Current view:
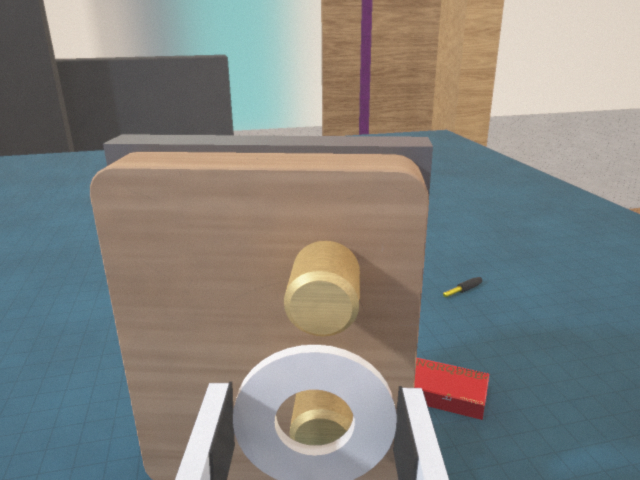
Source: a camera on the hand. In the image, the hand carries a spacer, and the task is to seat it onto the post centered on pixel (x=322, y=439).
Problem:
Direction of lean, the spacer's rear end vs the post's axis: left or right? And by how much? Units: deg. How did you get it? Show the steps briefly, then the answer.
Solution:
Leading end at (314, 414)
10 mm back along its center line: (314, 437)
If it were straight, that would be at (311, 439)
The difference has a component of 2.3 px right
At about 3.56 px/mm, that's 2.3 / 3.56 = 0.6 mm
Its rear end leans asin(0.6 / 10) = 3° that way, so its leading end points left
=> right, 3°
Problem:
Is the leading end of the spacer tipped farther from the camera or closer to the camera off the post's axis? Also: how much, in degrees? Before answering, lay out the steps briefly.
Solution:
If it were straight, the spacer would be seen about 43° from end-on
It's seen about 38° from end-on
Its rear end leans 43 - 38 = 5° closer to the camera, so its leading end points farther from the camera
=> farther, 5°
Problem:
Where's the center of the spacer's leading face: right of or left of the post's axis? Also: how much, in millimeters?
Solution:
left, 3.2 mm
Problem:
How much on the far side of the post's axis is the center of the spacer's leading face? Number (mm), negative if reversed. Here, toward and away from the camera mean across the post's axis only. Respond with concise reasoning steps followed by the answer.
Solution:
Leading end at (314, 414), post at (322, 439)
Gap along the axis ≈ 9.3 mm
Pushed straight on, it lands at (317, 393)
Its miss has a component of 45.5 px closer to the camera
Scale that way ≈ 2.4 px/mm
Offset = 45.5 / 2.4 = 19.0 mm
=> -19.0
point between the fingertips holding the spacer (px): (314, 416)
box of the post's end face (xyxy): [294, 418, 349, 460]
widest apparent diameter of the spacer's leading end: 159 px
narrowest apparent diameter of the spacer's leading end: 132 px
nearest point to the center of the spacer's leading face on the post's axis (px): (319, 462)
